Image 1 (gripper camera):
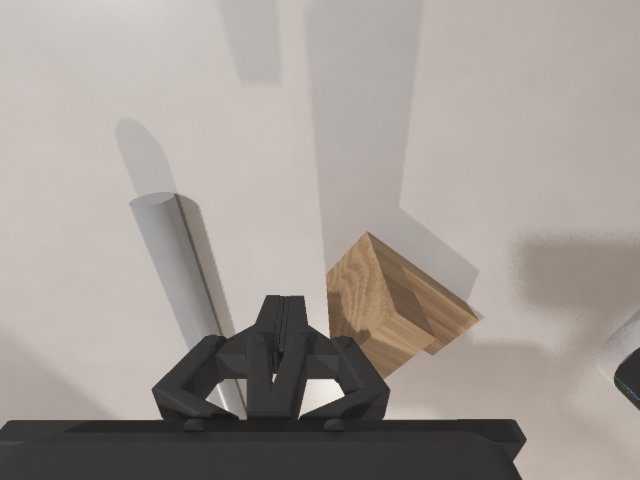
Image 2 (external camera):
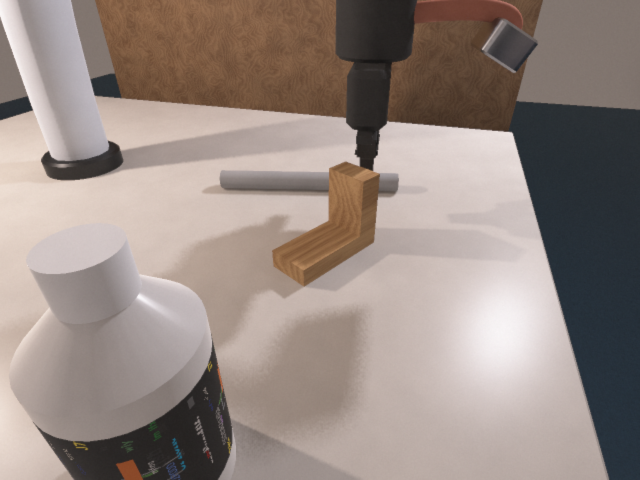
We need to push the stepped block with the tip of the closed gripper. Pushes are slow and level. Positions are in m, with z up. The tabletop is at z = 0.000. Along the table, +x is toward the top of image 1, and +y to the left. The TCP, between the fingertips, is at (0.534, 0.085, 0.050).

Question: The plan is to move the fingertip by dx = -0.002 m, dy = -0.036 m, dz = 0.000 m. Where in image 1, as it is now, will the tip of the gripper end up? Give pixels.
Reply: (369, 308)

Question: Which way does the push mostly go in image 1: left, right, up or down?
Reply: right

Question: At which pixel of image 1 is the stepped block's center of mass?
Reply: (390, 302)

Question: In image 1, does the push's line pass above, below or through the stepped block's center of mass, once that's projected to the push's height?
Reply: Above it

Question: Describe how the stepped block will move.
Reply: It slides, and turns clockwise by about 20° (seen from above).

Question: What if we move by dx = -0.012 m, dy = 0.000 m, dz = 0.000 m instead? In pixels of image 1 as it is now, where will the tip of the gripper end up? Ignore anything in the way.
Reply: (287, 327)

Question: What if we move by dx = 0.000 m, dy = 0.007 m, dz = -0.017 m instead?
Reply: (274, 282)
